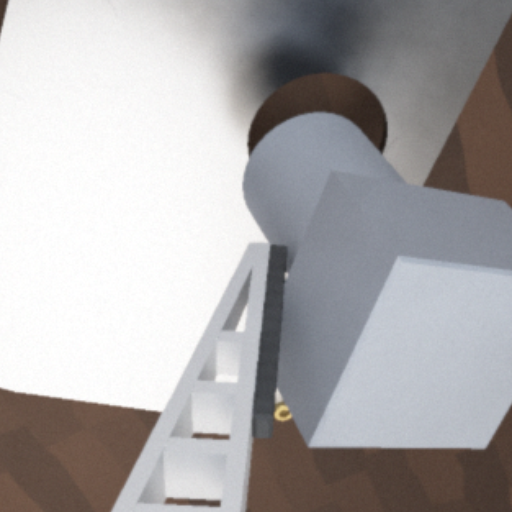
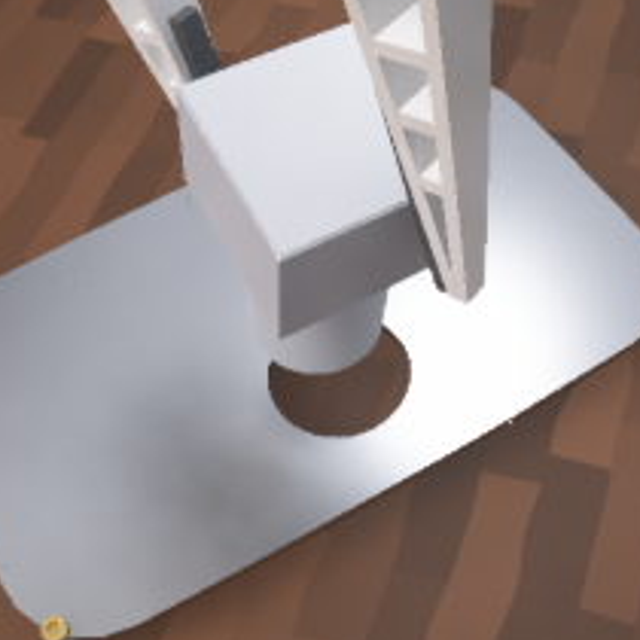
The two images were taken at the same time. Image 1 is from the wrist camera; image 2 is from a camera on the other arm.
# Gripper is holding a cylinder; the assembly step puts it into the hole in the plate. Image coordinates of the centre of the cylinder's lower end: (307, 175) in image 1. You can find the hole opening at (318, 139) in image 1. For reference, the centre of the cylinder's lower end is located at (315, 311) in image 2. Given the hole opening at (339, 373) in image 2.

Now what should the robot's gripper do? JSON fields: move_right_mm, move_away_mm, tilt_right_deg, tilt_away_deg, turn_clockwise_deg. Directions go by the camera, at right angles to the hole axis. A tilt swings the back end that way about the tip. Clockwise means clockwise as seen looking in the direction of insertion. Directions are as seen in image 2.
{"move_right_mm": 2.3, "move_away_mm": -4.5, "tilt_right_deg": -7, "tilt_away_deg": 7, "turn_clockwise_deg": 0}
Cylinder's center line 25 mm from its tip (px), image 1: (368, 257)
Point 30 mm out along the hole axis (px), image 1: (358, 233)
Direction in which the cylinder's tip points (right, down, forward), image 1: [-0.38, -0.58, 0.72]
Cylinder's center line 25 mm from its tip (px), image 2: (321, 231)
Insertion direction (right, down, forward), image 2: [0.02, 0.61, 0.80]
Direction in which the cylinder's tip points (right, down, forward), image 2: [-0.12, 0.52, 0.84]
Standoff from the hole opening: 1.37 cm
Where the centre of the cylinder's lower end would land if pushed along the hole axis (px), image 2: (323, 354)
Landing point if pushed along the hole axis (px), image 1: (292, 135)
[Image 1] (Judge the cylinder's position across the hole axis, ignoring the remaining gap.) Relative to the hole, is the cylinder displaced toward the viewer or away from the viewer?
Toward the viewer
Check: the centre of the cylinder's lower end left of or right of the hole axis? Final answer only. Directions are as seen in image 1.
Left
